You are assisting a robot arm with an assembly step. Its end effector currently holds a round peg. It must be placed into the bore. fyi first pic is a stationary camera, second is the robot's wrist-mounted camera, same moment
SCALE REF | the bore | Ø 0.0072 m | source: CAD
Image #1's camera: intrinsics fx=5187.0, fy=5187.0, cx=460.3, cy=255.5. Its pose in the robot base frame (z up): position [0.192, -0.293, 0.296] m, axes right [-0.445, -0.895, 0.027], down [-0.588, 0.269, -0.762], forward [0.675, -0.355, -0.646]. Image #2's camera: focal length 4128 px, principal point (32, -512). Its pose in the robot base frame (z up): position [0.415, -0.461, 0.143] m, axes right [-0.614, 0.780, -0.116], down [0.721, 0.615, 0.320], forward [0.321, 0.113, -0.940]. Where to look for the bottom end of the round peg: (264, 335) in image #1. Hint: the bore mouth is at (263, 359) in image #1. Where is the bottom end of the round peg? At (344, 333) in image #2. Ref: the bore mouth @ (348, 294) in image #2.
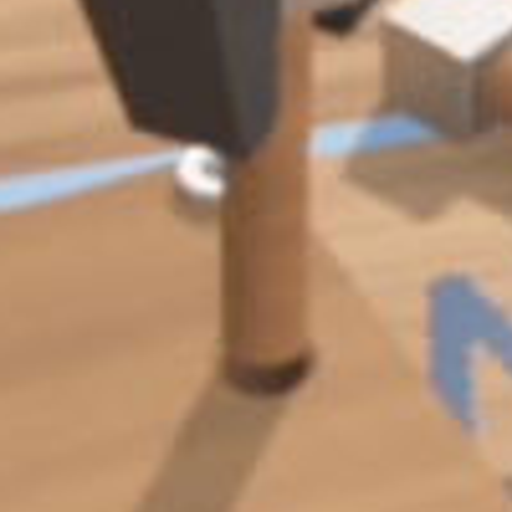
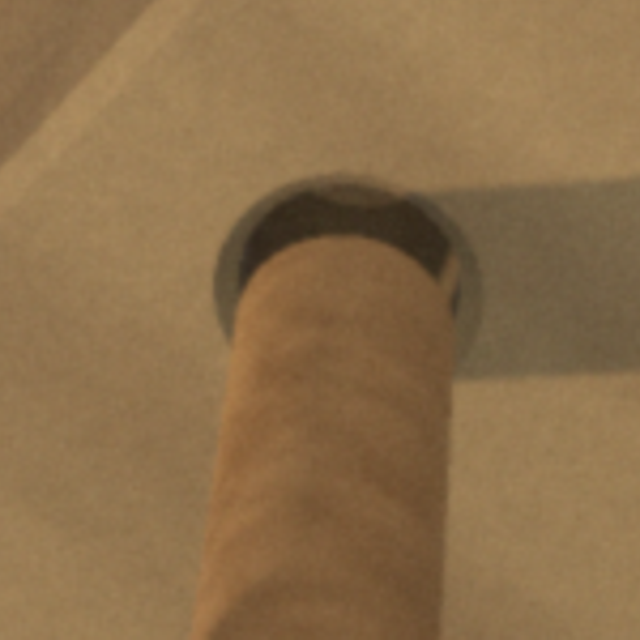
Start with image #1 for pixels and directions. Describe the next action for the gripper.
It's lined up and straight, so slide it straight in.

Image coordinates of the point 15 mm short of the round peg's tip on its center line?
(265, 188)

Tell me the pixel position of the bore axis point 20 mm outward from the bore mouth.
(264, 163)

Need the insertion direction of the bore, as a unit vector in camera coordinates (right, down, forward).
[-0.03, 0.76, 0.65]

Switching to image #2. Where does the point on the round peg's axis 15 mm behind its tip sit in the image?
(319, 603)

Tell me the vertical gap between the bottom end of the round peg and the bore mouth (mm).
2.6 mm

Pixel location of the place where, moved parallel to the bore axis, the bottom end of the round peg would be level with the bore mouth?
(348, 292)

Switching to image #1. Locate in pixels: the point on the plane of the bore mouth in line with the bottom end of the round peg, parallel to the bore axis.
(264, 360)
